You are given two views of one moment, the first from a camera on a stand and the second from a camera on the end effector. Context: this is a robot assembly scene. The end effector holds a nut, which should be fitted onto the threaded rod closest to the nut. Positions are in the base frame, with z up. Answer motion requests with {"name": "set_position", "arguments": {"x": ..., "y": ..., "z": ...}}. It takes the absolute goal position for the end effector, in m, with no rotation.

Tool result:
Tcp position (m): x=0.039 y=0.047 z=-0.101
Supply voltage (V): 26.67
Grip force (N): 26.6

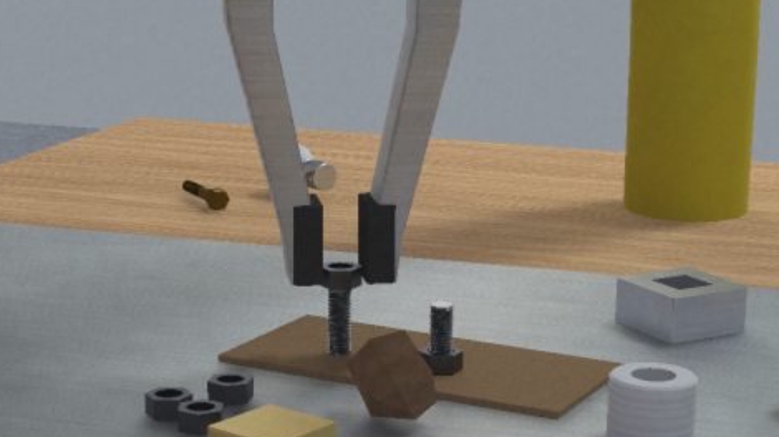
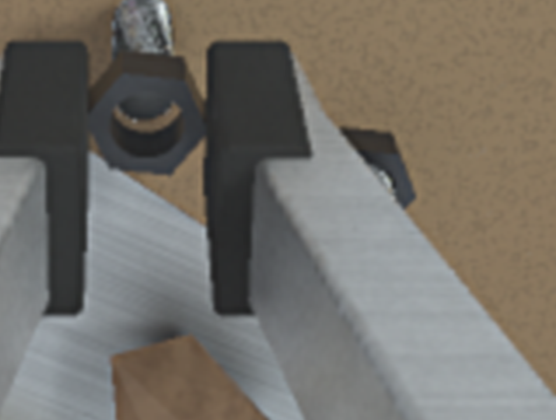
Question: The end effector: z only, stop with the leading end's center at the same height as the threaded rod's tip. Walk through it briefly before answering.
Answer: Now at x=0.039 y=0.047 z=-0.101
Move by x=0.000 y=0.000 z=-0.001
x: 0.039 + 0.000 = 0.039
y: 0.047 + 0.000 = 0.047
z: -0.101 - 0.001 = -0.102
=> {"name": "set_position", "arguments": {"x": 0.039, "y": 0.047, "z": -0.102}}
